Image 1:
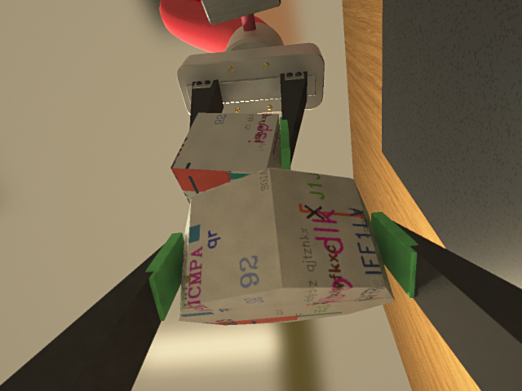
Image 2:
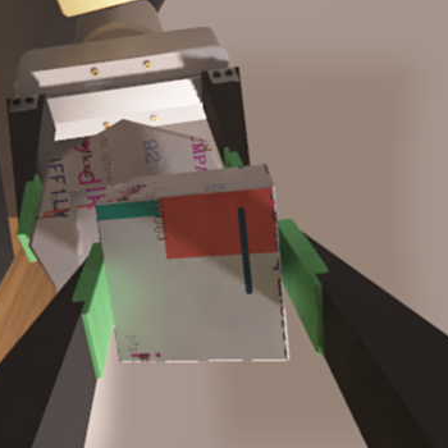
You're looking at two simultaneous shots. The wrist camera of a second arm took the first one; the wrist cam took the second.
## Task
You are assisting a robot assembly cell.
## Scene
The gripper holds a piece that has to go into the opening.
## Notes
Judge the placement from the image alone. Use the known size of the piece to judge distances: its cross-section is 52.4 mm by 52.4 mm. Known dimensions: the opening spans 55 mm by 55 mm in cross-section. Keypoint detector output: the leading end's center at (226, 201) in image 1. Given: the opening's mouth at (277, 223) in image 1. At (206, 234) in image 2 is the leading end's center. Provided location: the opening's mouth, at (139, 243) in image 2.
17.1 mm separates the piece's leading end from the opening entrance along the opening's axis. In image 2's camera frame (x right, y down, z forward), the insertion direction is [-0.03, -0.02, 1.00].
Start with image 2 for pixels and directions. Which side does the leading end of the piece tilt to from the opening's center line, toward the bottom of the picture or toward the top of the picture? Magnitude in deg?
up, 9 degrees
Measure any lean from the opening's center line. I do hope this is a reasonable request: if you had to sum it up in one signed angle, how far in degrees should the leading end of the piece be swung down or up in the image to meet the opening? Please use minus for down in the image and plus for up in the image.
-9°
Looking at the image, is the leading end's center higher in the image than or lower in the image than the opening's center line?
higher
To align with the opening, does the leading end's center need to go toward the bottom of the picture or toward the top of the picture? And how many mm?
down, 6.2 mm
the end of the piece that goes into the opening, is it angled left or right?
right
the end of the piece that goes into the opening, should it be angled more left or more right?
left
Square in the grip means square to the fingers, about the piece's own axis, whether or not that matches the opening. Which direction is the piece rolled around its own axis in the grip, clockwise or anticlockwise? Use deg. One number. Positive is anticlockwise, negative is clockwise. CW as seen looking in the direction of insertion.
0
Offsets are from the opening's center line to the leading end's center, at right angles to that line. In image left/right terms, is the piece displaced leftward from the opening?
No
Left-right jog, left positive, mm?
27.8 mm
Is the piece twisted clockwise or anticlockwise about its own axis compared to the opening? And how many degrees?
clockwise, 2 degrees
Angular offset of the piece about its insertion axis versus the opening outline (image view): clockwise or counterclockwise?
clockwise
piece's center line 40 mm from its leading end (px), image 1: (241, 154)
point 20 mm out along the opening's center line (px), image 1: (273, 193)
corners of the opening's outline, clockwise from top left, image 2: (68, 191), (191, 173), (208, 295), (86, 314)
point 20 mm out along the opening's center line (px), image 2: (137, 250)
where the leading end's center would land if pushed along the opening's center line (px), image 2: (201, 229)
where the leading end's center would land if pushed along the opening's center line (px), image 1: (226, 227)
